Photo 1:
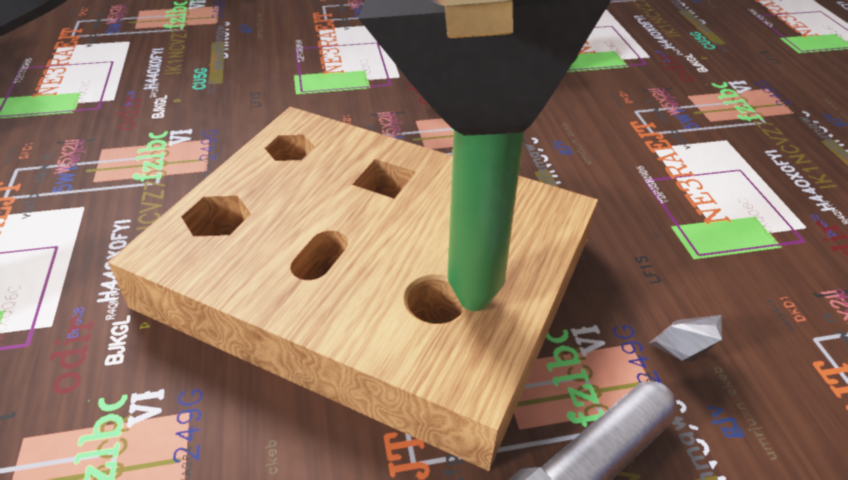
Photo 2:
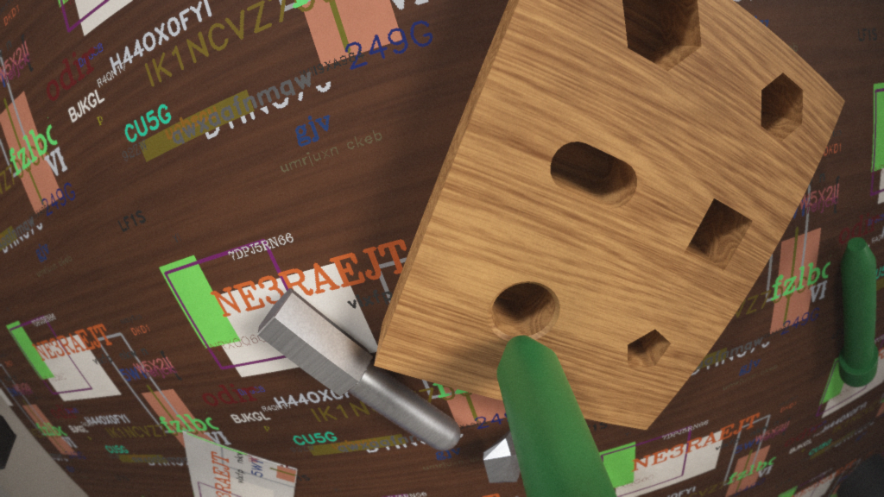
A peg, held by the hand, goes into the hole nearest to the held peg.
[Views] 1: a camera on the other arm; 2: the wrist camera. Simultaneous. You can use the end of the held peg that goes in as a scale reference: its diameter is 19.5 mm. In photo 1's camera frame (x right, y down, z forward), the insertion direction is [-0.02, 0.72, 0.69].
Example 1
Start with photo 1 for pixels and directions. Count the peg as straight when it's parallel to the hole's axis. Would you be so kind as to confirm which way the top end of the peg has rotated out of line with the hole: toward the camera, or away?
Away

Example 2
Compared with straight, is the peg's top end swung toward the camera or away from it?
The top end is swung away from the camera.

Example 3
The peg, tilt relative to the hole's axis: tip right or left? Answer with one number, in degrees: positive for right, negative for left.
1

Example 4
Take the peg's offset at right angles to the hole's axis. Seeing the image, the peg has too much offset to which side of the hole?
The right

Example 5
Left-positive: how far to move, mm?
13 mm
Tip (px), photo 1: (474,301)
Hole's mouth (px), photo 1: (436,298)
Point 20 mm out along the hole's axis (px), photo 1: (439,258)
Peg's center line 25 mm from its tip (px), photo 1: (478,246)
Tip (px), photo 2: (520,347)
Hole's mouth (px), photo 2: (524,313)
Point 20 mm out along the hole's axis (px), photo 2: (535,353)
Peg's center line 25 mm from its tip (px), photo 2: (538,399)
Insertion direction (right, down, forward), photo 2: [0.00, -0.43, 0.90]
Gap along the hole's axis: 0 mm
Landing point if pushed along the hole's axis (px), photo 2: (519,346)
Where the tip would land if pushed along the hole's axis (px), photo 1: (474,301)
